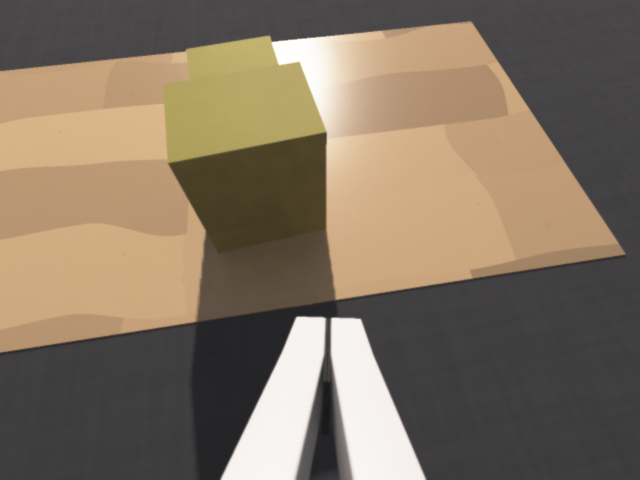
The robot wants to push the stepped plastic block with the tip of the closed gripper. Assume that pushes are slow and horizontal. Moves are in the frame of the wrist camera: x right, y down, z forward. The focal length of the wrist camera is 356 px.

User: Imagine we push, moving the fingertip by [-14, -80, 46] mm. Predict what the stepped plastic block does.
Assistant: It slides, and turns counterclockwise by about 10° (seen from above).

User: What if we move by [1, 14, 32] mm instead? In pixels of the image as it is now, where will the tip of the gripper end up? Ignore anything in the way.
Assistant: [328, 353]

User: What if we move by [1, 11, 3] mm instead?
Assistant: [332, 373]

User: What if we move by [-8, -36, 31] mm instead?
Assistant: [304, 224]

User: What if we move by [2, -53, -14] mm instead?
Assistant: [337, 152]
